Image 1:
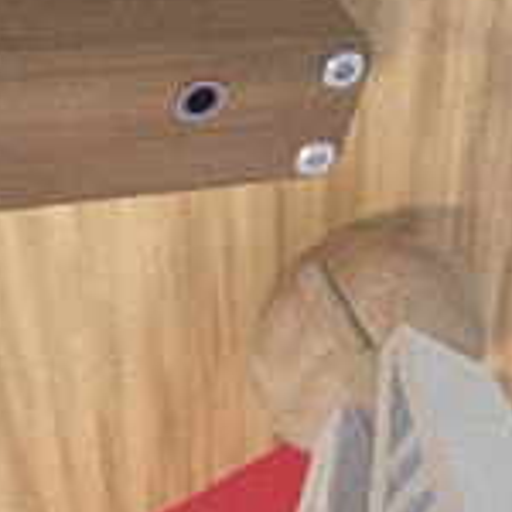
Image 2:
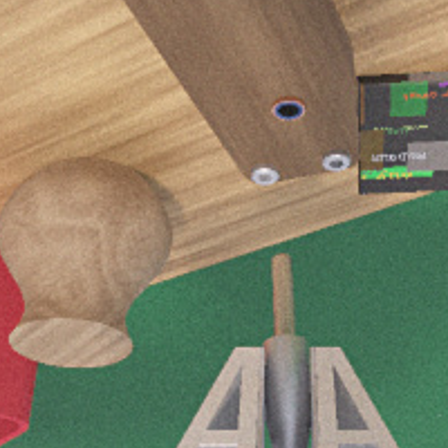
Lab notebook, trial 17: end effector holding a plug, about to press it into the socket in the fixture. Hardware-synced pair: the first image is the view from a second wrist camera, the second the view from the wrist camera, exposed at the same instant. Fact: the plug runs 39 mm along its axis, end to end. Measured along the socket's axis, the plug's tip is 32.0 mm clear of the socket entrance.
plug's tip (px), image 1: [309, 269]
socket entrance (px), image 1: [200, 100]
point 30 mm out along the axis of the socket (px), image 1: [278, 244]
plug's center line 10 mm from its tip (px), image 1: [342, 323]
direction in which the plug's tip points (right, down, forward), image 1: [-0.46, -0.55, 0.69]
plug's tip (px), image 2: [282, 256]
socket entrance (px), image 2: [288, 110]
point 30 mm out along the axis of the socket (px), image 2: [290, 234]
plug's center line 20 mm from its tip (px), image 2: [286, 354]
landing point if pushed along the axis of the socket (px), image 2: [280, 125]
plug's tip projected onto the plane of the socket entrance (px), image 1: [225, 116]
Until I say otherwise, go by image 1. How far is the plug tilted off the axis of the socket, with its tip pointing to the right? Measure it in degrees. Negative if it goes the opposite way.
-2
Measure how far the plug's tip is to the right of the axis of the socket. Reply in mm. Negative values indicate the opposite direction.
2.0
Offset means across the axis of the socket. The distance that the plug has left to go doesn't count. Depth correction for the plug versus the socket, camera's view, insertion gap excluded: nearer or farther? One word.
nearer
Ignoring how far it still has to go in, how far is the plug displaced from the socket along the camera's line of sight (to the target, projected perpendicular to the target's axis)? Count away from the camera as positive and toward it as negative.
+5.3 mm
